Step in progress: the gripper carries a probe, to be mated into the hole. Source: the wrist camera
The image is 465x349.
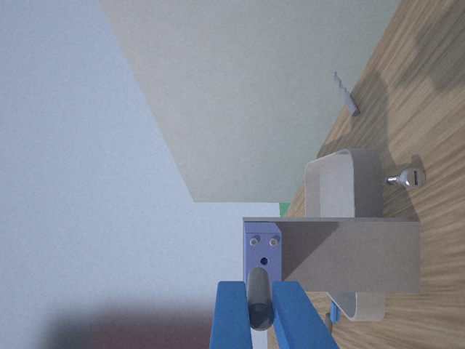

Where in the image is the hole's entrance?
[264, 261]

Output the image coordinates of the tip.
[257, 265]

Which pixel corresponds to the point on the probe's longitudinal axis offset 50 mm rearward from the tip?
[259, 312]

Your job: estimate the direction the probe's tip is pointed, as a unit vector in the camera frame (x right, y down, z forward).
[0.08, -0.02, 1.00]

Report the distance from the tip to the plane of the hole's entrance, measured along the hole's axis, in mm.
13.6 mm

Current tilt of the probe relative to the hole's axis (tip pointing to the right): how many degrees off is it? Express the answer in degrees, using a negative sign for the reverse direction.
3

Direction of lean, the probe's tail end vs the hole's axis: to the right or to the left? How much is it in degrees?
Left, 3 deg

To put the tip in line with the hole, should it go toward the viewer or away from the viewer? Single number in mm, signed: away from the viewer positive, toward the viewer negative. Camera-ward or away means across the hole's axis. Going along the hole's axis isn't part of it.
3.5

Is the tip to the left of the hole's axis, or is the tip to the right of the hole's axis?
Left

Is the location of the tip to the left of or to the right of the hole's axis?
Left
